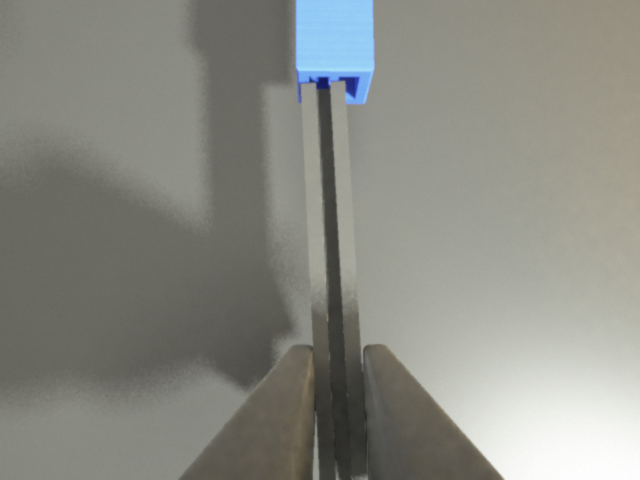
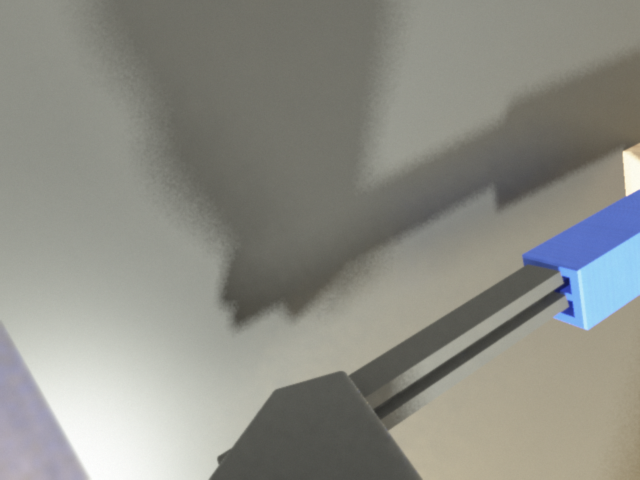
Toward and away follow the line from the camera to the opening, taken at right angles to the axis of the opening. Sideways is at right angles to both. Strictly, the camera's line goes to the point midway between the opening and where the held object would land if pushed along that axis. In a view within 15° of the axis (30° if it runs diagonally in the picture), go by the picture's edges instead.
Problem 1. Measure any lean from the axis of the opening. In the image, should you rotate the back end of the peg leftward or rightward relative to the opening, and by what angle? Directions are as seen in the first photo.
Leftward, 2°

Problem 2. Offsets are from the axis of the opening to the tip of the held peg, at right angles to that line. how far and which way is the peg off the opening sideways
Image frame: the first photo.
2 mm left

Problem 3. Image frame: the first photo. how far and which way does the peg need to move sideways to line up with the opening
2 mm right

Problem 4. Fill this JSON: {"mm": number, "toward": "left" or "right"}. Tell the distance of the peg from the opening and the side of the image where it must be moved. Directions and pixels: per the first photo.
{"mm": 2, "toward": "right"}

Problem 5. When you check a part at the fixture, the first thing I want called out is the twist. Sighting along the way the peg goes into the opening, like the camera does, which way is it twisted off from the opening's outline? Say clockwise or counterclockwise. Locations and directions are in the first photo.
counterclockwise
